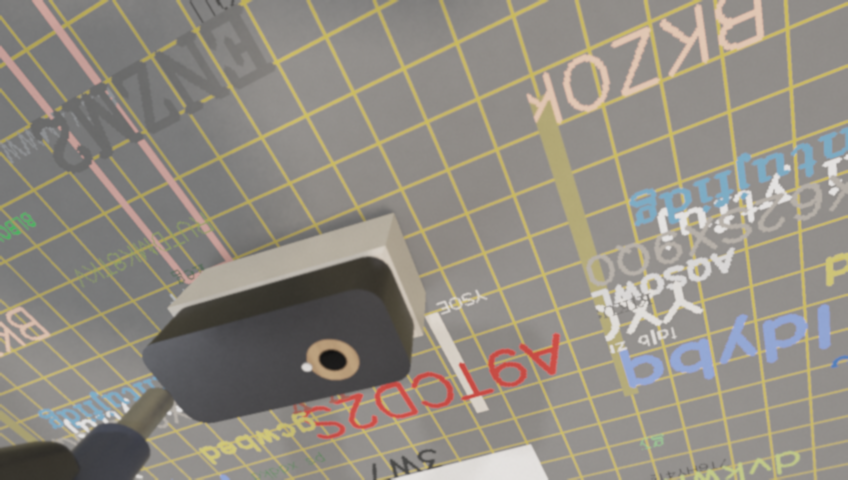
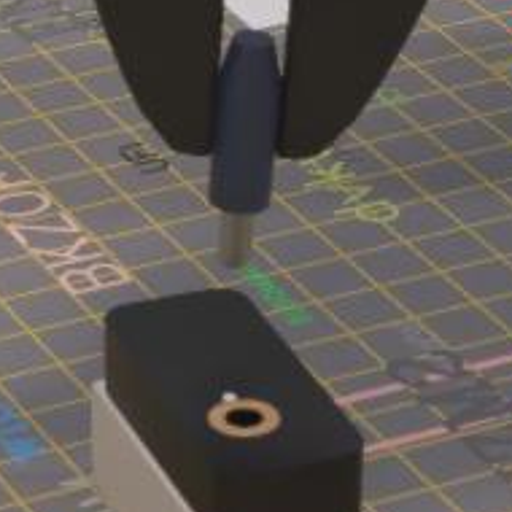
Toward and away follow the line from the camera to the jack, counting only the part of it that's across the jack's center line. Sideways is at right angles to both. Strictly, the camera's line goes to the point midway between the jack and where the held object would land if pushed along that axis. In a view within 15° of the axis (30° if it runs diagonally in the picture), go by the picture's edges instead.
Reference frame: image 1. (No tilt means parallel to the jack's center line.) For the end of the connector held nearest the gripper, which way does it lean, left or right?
left

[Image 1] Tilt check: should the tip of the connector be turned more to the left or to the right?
left

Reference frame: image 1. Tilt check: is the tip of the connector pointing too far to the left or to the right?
right

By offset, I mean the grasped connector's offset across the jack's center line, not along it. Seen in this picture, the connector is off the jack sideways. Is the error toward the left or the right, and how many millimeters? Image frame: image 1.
Toward the left, 25 mm

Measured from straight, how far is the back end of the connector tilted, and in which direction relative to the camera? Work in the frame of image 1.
3°, toward the camera

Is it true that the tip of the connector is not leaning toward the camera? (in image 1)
Yes
